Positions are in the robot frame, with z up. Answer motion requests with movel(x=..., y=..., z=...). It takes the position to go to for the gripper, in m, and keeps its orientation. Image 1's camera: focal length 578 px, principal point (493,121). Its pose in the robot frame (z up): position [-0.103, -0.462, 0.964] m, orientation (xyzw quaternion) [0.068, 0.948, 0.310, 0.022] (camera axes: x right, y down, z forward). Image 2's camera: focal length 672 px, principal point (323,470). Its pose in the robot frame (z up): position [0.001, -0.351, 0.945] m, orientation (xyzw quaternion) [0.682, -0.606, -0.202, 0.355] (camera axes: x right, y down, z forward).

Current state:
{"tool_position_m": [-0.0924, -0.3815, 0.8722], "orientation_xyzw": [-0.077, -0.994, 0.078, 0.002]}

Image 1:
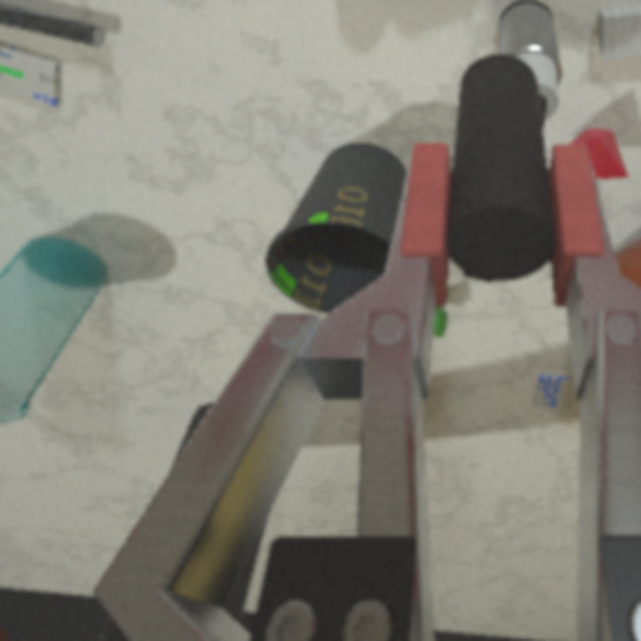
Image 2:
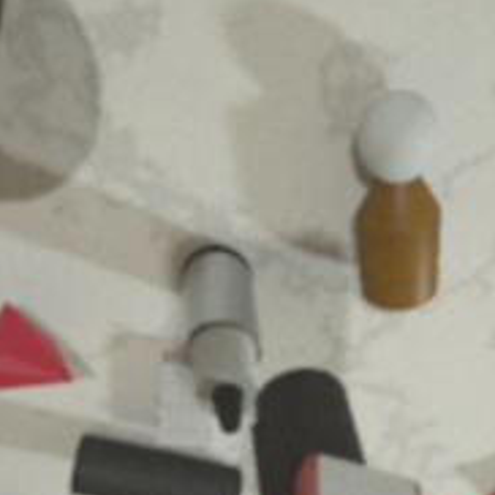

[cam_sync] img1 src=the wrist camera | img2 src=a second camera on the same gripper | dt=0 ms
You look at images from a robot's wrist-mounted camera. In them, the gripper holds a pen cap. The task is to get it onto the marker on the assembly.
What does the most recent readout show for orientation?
[-0.077, -0.994, 0.078, 0.002]
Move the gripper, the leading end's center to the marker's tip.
movel(x=-0.1008, y=-0.3670, z=0.8711)
